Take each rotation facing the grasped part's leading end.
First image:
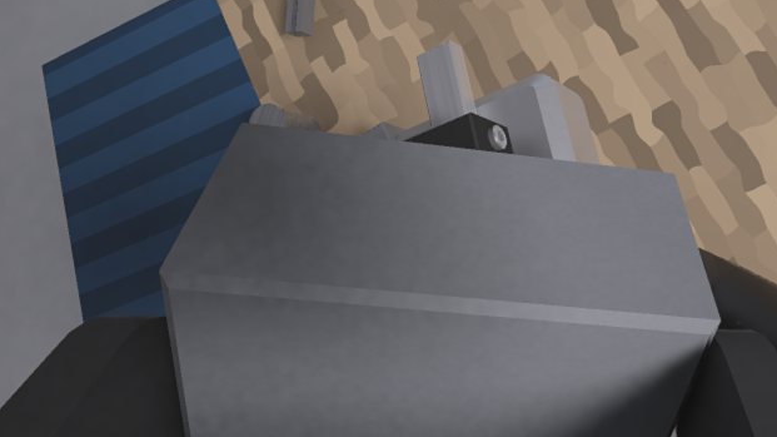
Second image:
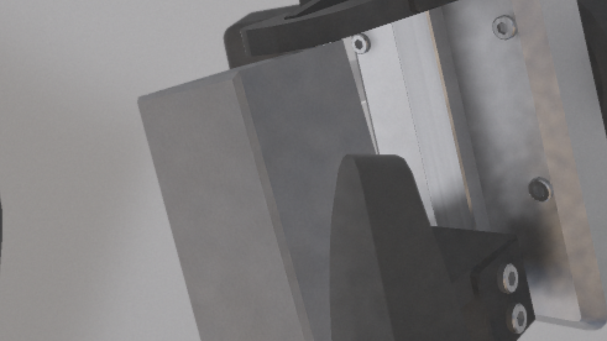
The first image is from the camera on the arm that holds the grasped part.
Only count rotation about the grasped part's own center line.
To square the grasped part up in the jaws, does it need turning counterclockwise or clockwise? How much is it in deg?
6° clockwise

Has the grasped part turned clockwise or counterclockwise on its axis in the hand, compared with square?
Counterclockwise
